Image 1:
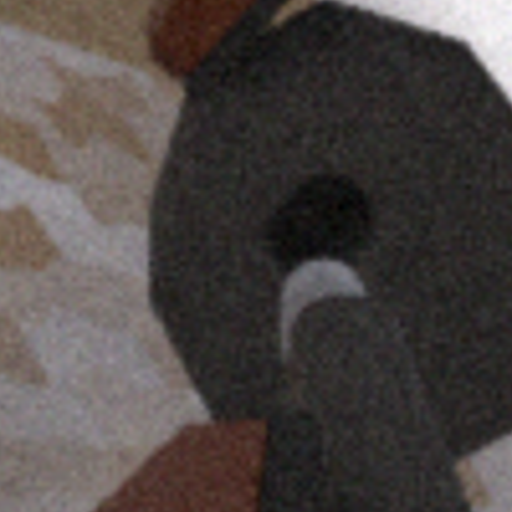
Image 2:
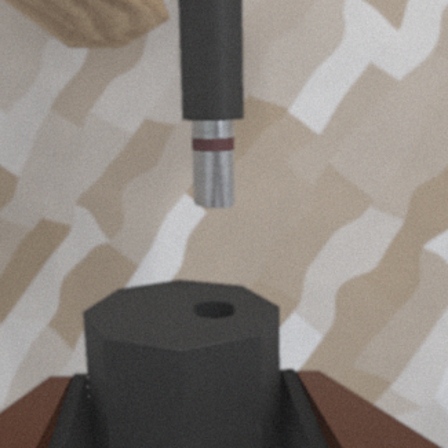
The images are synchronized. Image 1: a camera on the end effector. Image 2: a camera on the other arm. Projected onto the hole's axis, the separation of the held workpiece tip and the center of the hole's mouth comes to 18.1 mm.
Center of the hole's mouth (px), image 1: (320, 229)
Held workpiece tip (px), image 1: (321, 313)
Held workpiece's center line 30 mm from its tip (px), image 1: (370, 480)
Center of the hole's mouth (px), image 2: (214, 308)
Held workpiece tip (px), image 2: (214, 204)
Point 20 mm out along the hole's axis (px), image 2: (211, 195)
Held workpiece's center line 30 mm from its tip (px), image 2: (210, 20)
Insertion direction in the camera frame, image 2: [0.05, 0.98, 0.19]
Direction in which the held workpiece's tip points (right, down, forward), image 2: [0.05, 0.98, 0.20]
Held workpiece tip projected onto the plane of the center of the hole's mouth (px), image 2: (216, 305)
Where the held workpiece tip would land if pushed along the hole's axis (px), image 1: (303, 238)
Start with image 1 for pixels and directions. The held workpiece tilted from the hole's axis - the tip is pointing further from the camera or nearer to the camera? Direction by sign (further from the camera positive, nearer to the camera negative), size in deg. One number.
0.6
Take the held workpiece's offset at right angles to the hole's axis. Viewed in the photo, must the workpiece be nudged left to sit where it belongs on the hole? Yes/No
No
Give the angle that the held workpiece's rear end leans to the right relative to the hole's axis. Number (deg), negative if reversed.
0.7
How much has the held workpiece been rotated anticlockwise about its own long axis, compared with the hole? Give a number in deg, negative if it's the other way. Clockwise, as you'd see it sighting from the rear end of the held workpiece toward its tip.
36.5
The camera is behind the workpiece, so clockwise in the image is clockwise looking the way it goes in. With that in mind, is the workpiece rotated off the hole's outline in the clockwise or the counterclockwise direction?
It's rotated off in the counterclockwise direction.
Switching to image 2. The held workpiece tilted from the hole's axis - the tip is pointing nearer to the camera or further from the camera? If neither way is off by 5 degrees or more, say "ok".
ok
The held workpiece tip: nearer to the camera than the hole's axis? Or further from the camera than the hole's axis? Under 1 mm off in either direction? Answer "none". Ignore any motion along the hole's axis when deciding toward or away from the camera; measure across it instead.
Further
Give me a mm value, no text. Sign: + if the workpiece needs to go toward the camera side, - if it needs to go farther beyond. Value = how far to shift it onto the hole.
1.4
